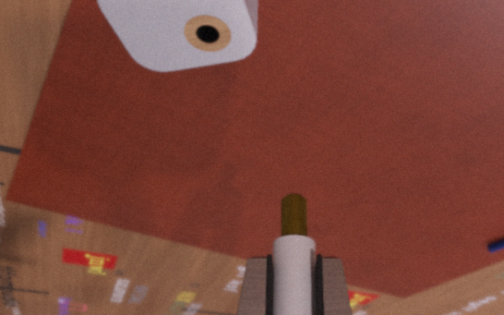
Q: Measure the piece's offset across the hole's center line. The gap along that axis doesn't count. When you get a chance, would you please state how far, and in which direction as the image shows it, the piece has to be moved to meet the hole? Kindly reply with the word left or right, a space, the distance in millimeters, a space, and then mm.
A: left 21.6 mm

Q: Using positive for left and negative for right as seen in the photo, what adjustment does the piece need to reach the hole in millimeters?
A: +21.6 mm

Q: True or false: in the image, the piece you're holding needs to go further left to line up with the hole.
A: True

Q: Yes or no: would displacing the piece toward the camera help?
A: No

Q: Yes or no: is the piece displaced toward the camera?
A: Yes
